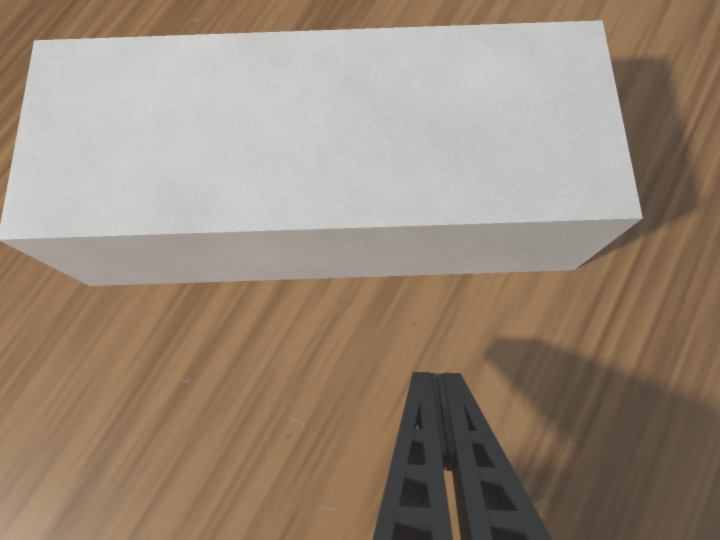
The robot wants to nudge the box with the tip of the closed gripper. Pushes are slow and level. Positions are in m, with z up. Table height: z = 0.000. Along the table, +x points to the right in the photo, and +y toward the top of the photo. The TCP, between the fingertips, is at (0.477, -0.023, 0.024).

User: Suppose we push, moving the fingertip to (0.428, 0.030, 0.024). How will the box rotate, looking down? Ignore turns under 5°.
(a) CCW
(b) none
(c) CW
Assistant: c
